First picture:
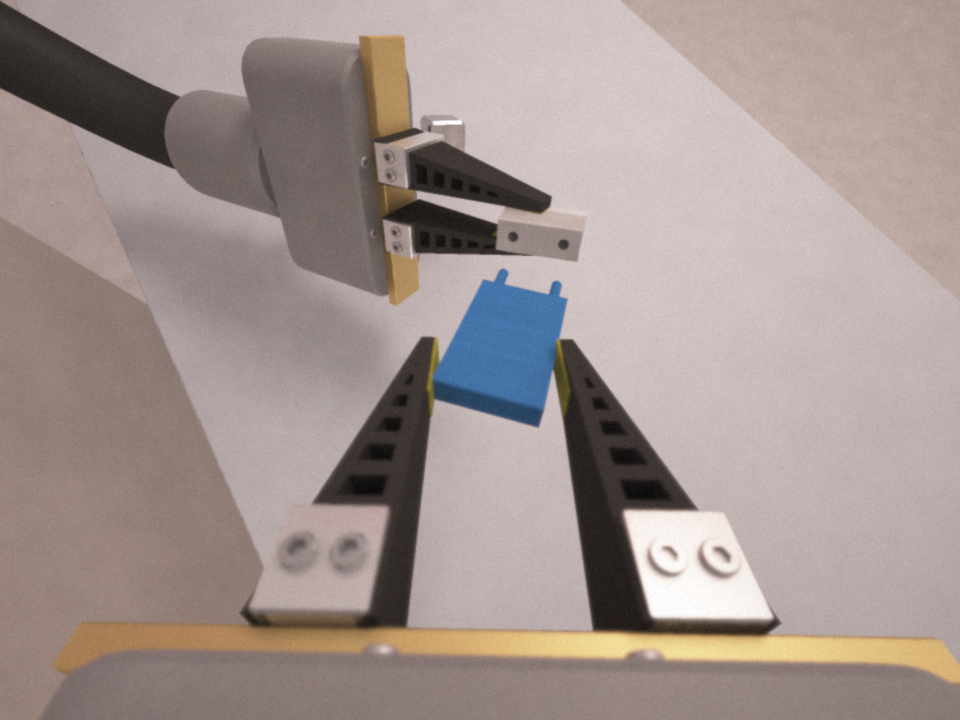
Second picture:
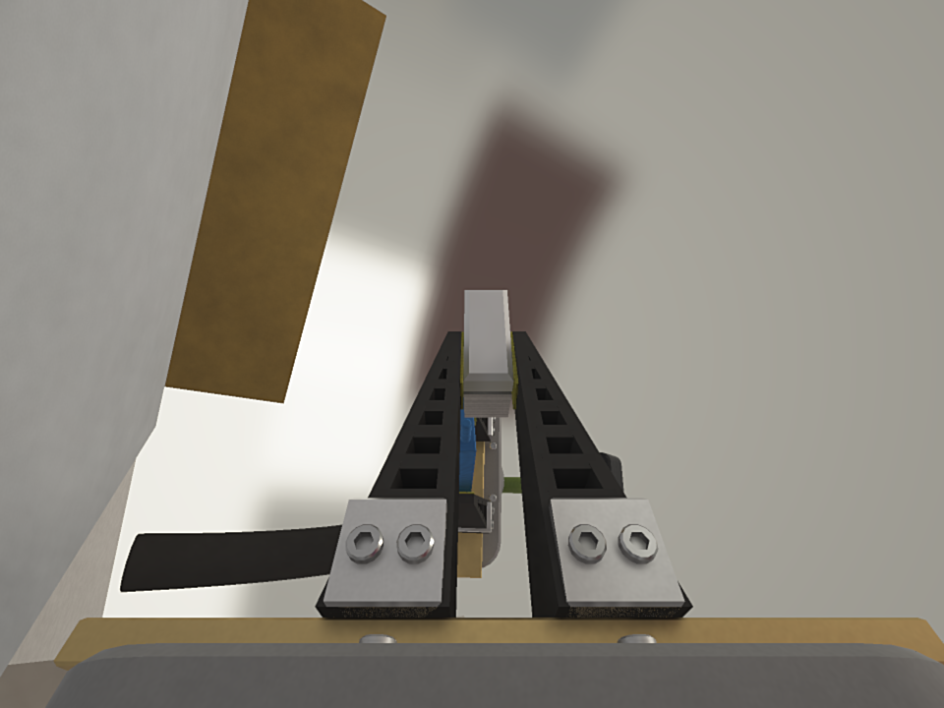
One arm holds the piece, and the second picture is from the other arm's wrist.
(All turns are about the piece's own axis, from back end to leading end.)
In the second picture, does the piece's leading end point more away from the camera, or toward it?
toward

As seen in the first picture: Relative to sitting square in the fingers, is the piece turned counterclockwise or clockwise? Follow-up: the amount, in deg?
clockwise, 4.7°

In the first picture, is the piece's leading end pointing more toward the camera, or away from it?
away

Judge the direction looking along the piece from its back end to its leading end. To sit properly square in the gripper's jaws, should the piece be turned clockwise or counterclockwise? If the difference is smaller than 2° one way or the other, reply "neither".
counterclockwise

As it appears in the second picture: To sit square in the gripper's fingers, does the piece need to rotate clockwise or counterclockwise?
clockwise
